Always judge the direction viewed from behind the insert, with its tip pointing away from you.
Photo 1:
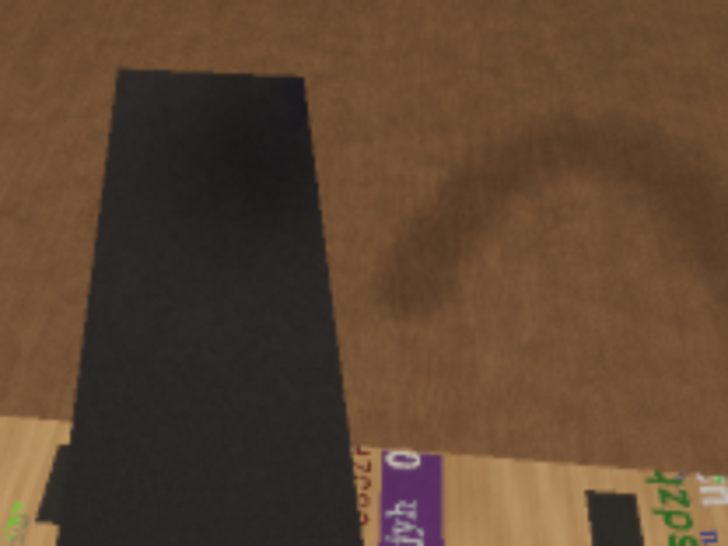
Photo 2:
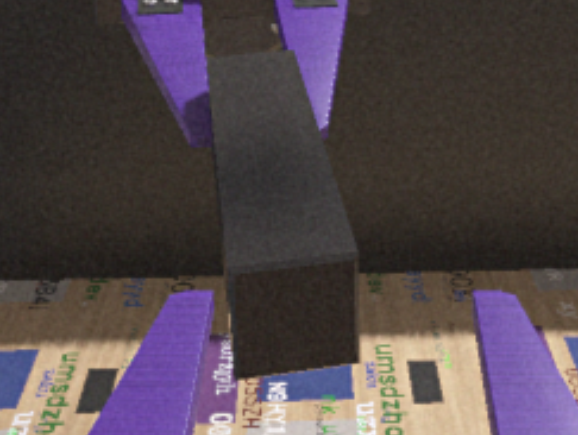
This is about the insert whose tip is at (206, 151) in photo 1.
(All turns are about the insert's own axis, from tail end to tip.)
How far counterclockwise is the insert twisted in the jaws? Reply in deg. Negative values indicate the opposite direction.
-2
